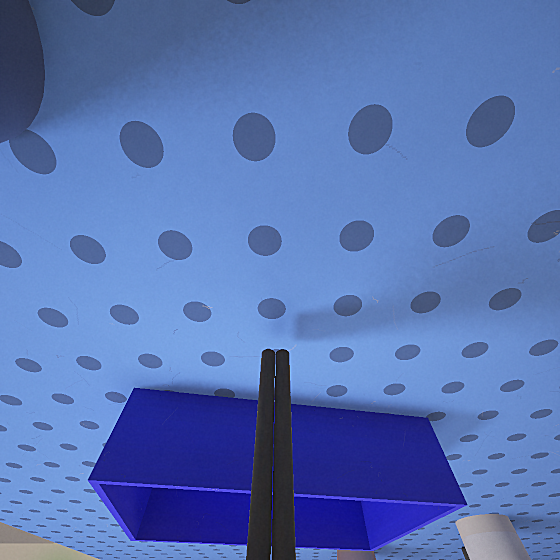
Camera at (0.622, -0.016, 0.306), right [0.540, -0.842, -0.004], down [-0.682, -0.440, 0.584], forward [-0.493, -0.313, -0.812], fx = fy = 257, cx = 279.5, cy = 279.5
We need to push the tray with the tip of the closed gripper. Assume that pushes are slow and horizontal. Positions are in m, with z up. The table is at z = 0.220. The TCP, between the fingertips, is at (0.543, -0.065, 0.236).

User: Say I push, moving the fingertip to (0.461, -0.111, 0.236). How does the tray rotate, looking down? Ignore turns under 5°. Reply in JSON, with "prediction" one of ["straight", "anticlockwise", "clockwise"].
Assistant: {"prediction": "straight"}

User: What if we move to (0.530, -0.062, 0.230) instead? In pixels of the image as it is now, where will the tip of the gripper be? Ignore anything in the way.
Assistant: (255, 361)

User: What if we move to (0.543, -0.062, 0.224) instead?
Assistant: (270, 336)
